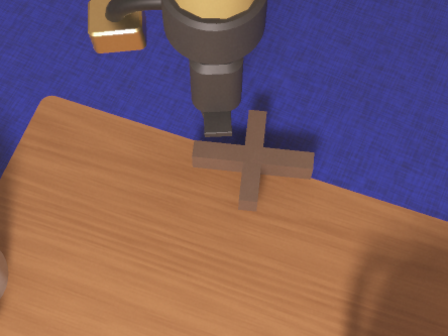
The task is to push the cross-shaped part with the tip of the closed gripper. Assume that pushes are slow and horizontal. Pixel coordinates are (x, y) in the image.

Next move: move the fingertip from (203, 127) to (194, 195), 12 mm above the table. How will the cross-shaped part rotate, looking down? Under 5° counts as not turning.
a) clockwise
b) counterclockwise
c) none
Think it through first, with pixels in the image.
In the image, it goes mostly down.
The center of mass is at (252, 160).
The push's line passes left of the center of mass.
Pushing down, left of the center of mass, turns it counterclockwise.
Answer: b
